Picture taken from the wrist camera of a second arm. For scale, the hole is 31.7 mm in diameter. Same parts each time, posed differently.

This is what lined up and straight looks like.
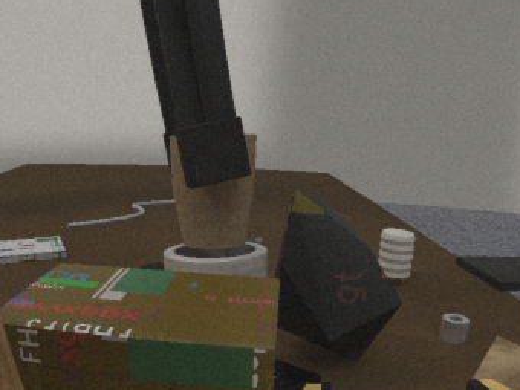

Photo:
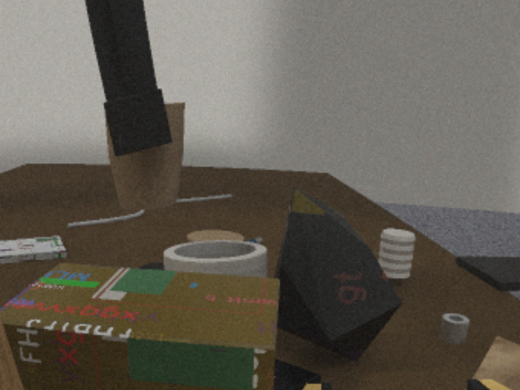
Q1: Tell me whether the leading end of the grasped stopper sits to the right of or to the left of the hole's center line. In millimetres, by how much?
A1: 26.0 mm left
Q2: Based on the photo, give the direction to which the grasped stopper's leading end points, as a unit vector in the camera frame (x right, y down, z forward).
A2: [-0.02, 0.95, 0.32]
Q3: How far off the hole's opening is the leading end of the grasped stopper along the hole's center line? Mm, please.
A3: 16.3 mm

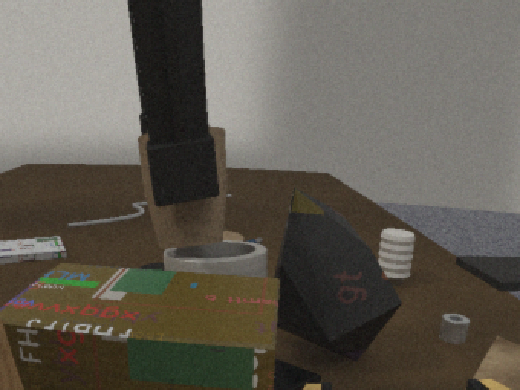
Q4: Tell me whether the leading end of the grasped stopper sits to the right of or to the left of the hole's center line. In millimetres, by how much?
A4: 8.8 mm left
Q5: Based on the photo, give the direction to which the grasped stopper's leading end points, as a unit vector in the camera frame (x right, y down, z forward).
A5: [0.09, 0.99, 0.13]
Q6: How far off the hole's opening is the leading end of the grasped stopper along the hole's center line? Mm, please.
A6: 3.5 mm

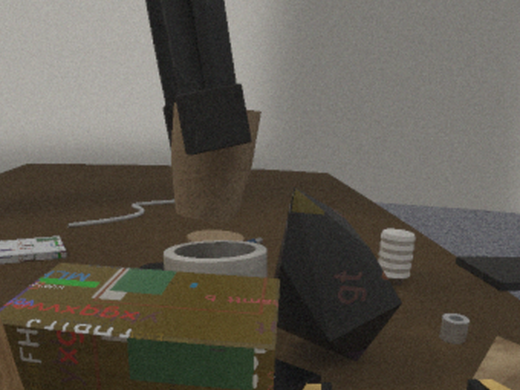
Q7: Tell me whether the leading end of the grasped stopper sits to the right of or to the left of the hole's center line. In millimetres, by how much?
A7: 3.0 mm left
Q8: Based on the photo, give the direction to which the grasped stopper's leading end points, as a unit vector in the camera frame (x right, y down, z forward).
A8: [-0.14, 0.95, 0.27]
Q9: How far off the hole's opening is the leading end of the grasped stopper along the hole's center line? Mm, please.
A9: 13.5 mm

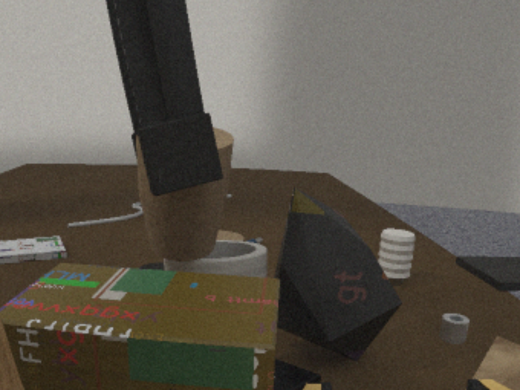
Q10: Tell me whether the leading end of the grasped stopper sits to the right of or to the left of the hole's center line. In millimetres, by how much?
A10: 12.1 mm left
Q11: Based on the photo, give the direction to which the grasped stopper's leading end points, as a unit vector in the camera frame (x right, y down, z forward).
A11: [-0.13, 0.86, 0.50]
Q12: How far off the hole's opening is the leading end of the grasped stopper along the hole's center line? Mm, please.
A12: 3.8 mm

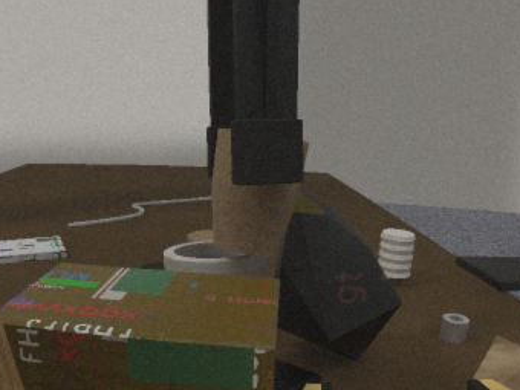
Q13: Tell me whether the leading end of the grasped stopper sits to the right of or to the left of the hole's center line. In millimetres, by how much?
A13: 11.5 mm right
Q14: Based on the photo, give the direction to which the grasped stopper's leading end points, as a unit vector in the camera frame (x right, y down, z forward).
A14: [-0.16, 0.97, 0.16]
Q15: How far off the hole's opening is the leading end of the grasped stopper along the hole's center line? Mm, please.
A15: 2.3 mm

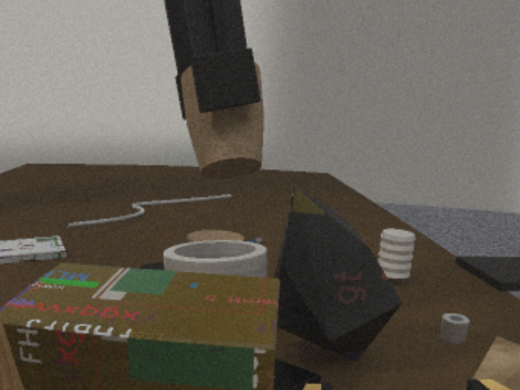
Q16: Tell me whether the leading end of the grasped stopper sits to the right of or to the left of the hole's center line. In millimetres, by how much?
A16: 6.8 mm right
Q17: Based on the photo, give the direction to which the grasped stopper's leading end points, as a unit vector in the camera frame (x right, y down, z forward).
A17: [0.16, 0.98, -0.12]
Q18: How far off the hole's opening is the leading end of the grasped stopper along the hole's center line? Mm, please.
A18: 30.3 mm

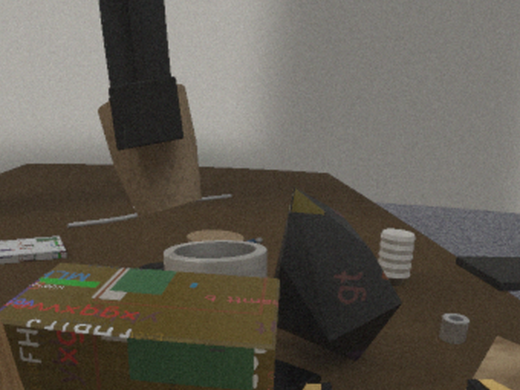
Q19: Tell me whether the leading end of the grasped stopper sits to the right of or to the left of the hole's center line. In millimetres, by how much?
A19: 16.1 mm left
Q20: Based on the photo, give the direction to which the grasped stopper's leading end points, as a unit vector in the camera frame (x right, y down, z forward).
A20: [0.25, 0.95, 0.18]
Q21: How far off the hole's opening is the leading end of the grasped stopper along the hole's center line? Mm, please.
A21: 17.6 mm
